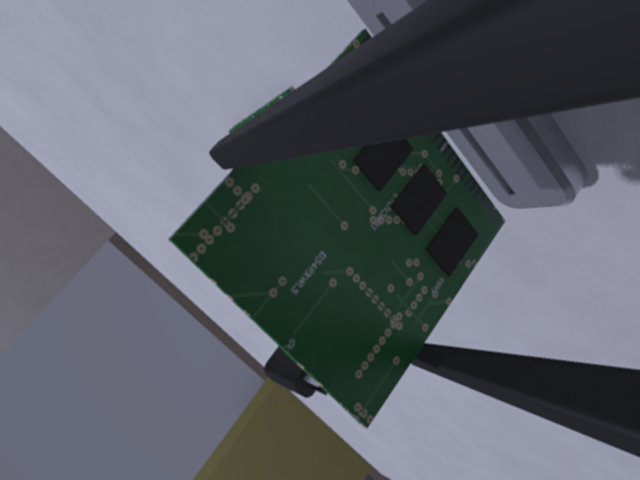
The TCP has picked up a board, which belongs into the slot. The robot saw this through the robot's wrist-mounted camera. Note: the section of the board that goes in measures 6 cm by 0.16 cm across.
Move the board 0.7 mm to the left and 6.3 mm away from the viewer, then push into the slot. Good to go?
Yes. It's already straight, so go ahead.
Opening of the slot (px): [450, 111]
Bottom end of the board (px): [439, 132]
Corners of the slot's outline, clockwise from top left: [379, 18], [383, 15], [513, 193], [508, 193]
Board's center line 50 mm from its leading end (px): [315, 291]
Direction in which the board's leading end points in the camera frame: [0.58, -0.73, 0.36]
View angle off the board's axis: 54.3 deg
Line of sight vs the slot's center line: 52.9 deg

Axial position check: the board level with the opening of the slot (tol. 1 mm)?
No
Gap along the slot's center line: 11.4 mm
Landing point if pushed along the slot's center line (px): [462, 100]
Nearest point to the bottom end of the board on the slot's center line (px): [427, 142]
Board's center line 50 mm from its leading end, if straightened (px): [318, 294]
